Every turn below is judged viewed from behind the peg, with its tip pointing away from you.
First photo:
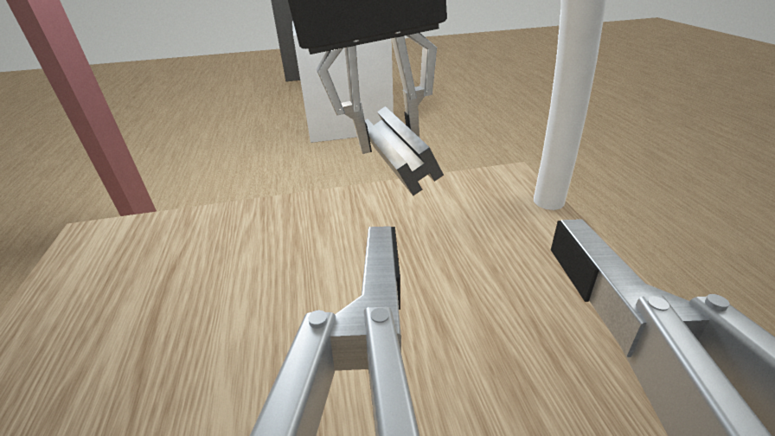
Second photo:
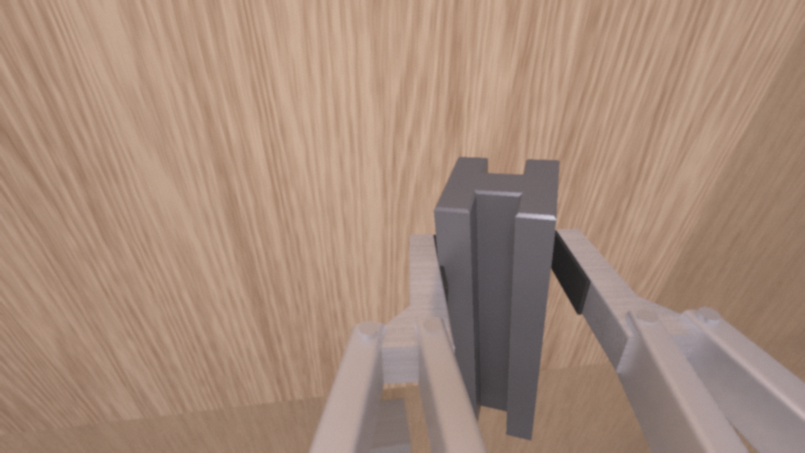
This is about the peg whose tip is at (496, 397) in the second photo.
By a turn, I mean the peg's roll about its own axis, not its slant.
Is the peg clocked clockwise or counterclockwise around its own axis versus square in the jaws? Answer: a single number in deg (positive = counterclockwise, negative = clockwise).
-20.7
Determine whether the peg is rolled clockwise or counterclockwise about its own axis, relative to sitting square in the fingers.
clockwise
